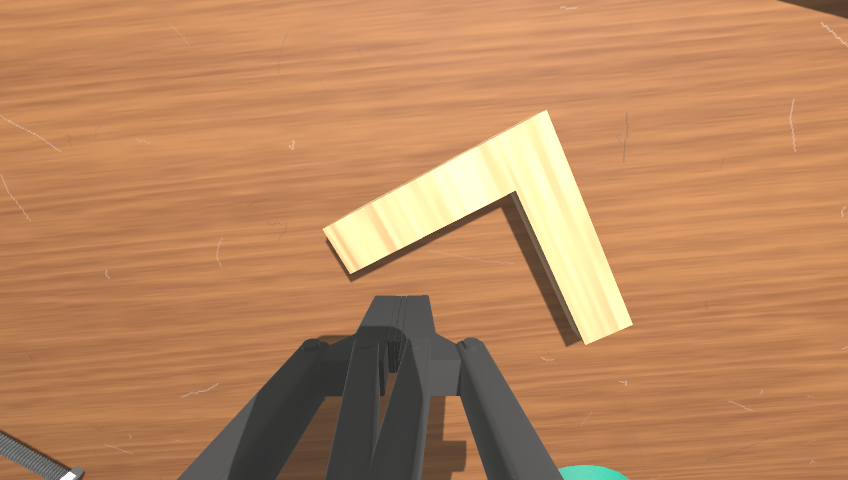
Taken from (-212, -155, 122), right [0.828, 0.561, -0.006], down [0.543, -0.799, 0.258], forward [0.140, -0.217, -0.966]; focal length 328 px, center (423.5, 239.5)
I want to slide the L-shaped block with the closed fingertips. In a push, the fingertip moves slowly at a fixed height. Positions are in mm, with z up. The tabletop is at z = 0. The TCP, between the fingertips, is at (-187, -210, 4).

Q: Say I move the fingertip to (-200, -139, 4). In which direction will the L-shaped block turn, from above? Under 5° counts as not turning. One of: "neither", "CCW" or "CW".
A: CW
